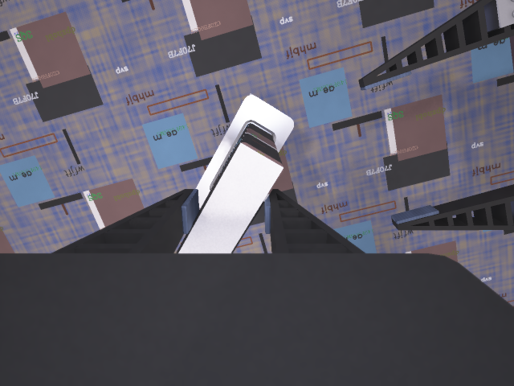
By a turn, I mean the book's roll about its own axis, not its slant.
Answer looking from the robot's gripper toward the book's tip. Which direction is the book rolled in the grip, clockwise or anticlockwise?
Clockwise
